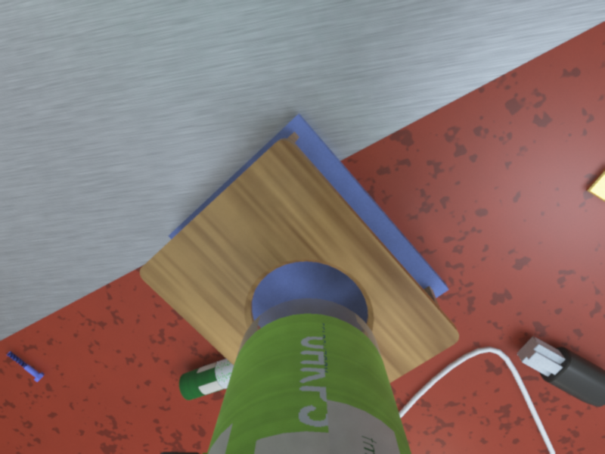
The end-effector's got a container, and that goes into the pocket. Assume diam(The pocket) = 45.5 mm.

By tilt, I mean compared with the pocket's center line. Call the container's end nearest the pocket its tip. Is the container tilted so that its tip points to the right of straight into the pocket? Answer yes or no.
no

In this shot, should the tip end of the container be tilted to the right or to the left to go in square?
It should be tilted to the right.

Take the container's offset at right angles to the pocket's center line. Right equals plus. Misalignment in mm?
2 mm

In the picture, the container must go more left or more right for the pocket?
More left

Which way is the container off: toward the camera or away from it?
Toward the camera, 3 mm.

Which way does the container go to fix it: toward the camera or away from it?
Away from the camera, 3 mm.

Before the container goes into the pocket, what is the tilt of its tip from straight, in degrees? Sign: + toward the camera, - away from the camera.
-6°

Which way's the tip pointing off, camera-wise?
Away from the camera.
